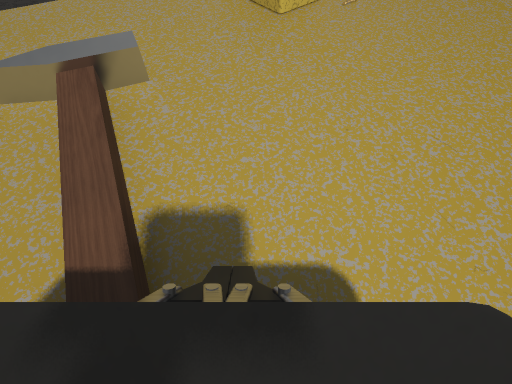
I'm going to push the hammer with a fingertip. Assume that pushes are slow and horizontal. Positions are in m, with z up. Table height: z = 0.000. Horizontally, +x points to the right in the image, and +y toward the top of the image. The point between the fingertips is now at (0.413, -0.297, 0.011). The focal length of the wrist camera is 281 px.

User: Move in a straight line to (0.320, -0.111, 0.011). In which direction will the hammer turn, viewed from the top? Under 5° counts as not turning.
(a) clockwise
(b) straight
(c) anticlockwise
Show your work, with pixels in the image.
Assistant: The push goes from (232, 276) to (132, 58).
In the image, it goes mostly up.
The center of mass is at (84, 76).
The push's line passes right of the center of mass.
Pushing up, right of the center of mass, turns it counterclockwise.
Answer: c

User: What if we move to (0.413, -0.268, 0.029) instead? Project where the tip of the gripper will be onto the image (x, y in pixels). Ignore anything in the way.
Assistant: (233, 199)

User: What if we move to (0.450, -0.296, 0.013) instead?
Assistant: (316, 271)
